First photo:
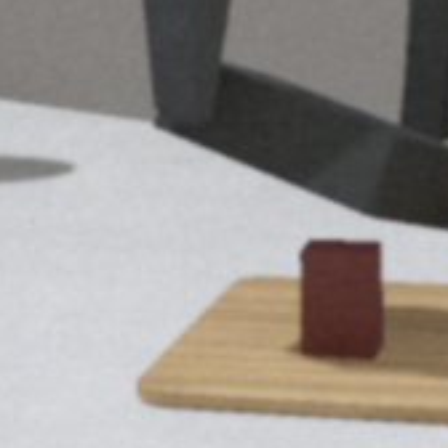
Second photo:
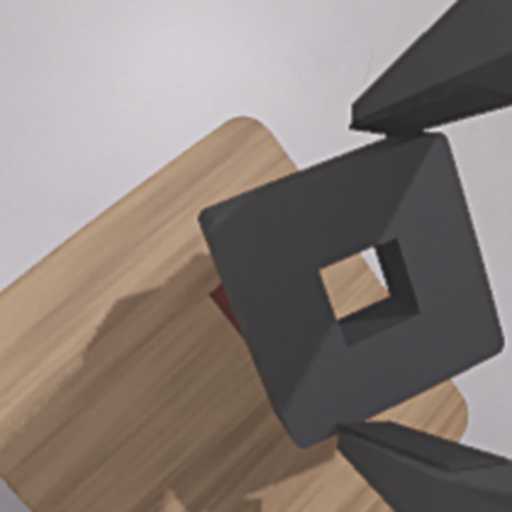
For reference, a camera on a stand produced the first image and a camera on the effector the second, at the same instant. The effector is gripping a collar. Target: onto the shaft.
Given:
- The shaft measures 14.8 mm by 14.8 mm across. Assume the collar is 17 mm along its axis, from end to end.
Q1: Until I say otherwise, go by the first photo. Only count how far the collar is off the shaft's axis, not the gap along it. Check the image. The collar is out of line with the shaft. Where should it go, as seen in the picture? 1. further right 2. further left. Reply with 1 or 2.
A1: 1
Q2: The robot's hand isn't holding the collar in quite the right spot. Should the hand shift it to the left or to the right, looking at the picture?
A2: It should shift it to the right.
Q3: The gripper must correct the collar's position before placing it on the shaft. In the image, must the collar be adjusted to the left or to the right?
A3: To the right
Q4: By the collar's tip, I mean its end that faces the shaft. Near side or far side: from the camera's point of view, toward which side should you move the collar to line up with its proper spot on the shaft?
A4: Near side
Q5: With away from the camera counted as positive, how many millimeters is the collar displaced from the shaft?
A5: 5.2 mm
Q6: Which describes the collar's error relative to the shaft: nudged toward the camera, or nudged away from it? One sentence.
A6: It's nudged away from the camera.
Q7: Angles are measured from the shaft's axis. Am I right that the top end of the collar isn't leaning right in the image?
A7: No
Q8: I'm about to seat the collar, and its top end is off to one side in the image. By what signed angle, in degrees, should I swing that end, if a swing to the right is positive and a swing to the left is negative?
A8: -21°
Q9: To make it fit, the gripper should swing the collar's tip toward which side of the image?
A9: Right
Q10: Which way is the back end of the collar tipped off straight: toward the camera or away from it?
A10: The back end is tipped away from the camera.
